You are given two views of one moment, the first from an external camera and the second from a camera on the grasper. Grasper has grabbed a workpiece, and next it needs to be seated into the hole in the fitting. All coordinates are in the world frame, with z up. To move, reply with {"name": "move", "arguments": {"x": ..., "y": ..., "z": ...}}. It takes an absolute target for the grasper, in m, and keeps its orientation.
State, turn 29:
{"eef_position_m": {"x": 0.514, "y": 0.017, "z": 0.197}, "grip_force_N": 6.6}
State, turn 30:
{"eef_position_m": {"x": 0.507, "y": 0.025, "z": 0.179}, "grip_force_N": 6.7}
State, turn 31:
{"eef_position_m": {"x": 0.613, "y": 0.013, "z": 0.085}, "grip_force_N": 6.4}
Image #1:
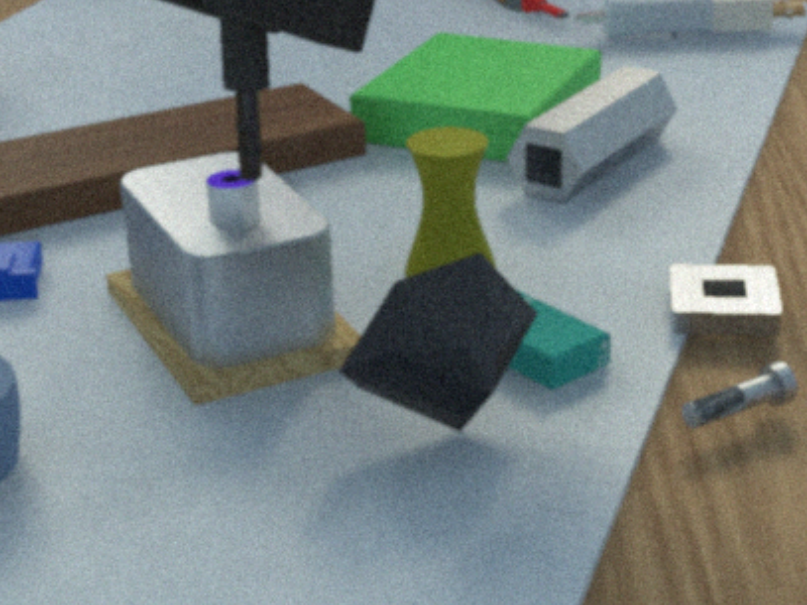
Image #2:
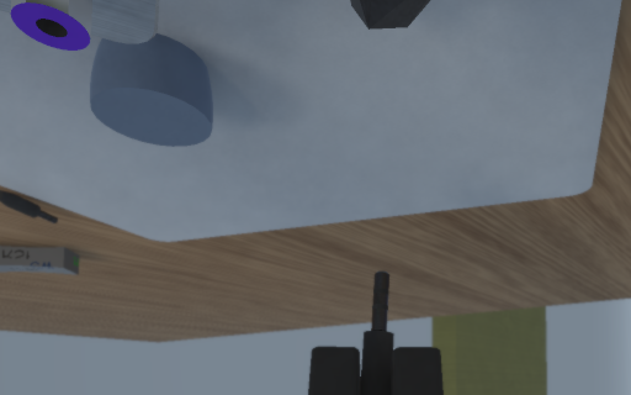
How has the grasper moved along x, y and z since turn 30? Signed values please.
{"x": 0.106, "y": -0.012, "z": -0.094}

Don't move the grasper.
{"name": "move", "arguments": {"x": 0.613, "y": 0.013, "z": 0.085}}

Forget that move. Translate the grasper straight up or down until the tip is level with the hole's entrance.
{"name": "move", "arguments": {"x": 0.613, "y": 0.013, "z": 0.060}}
